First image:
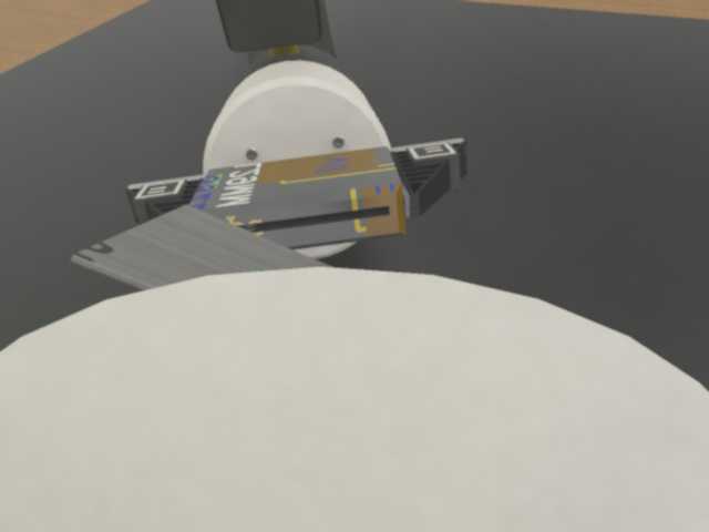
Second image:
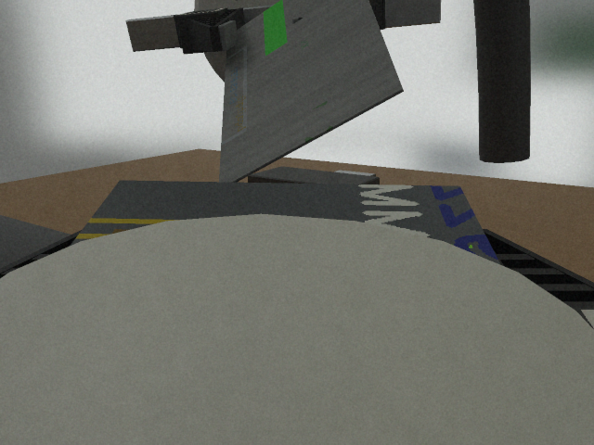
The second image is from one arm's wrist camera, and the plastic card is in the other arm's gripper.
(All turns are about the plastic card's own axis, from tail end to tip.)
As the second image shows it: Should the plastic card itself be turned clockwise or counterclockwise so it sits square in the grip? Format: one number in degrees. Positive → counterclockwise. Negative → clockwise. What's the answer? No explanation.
-25
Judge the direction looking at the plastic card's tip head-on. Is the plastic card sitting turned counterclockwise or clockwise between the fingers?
Counterclockwise
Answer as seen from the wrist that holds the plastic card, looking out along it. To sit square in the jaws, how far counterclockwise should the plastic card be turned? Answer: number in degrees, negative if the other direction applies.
25
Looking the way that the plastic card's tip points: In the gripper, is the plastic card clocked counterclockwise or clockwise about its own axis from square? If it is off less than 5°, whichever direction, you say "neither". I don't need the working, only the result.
Clockwise
